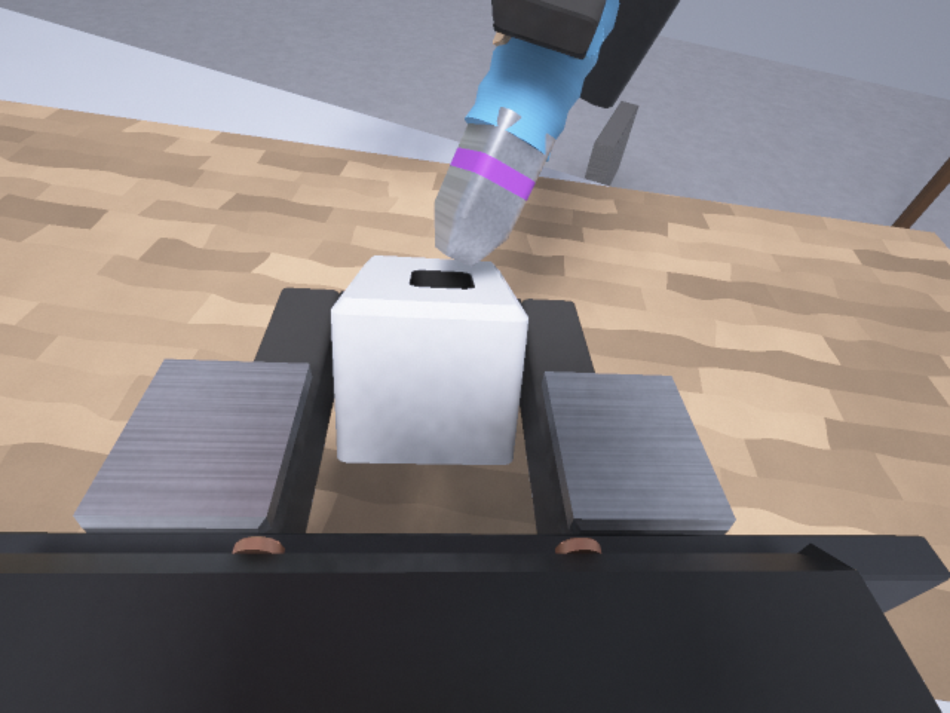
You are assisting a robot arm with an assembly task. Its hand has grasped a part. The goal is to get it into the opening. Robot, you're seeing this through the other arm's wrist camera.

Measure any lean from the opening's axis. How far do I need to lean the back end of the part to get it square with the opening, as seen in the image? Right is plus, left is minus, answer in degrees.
-22°

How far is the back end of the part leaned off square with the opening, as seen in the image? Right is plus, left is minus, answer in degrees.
22°

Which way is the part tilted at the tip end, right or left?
Left

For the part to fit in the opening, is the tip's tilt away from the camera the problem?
No

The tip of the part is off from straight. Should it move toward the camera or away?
away

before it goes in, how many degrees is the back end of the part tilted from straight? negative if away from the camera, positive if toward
-4°

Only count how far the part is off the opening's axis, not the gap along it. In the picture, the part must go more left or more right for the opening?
More left

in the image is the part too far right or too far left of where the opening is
too far right
